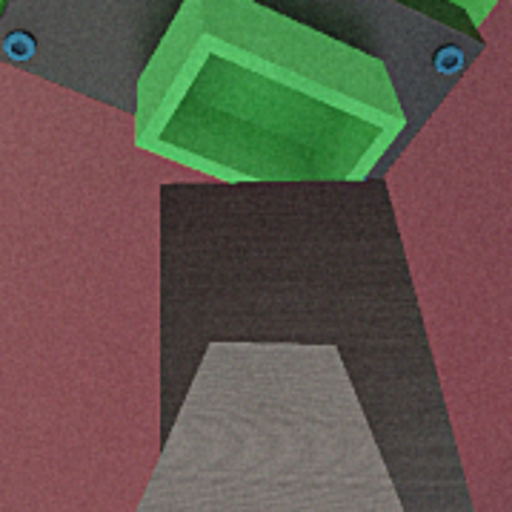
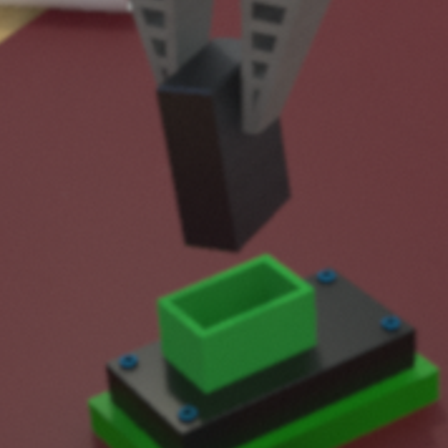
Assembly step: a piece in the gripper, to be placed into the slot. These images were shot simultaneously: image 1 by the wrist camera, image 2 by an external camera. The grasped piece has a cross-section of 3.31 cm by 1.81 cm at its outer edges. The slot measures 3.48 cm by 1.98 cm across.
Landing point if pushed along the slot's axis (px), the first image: (255, 128)
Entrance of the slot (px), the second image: (235, 294)
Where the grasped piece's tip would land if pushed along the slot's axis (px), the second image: (243, 291)
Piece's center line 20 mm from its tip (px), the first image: (283, 328)
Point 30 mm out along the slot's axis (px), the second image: (229, 209)
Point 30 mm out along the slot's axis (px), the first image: (291, 253)
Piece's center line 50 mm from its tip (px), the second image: (212, 66)
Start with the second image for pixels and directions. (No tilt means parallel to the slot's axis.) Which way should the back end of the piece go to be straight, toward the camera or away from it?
Toward the camera, by 3.2°.
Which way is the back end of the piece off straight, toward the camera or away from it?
Away from the camera, by 3.2°.
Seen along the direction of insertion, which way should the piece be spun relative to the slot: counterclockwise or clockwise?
It should be spun clockwise.
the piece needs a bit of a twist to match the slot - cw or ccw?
cw
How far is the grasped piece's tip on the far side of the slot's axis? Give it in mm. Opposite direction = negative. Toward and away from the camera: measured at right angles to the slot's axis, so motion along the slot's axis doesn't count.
1.7
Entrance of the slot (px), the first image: (270, 133)
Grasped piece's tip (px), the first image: (269, 219)
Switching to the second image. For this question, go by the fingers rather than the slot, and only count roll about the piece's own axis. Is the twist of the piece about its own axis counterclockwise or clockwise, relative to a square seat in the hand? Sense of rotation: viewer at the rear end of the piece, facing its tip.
Clockwise
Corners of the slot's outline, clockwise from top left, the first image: (210, 52), (384, 128), (324, 206), (157, 139)
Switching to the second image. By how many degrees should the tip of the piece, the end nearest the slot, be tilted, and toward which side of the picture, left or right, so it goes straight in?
5.0° to the left
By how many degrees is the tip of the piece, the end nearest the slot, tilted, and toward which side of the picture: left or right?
5.0° to the right
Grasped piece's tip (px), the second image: (238, 223)
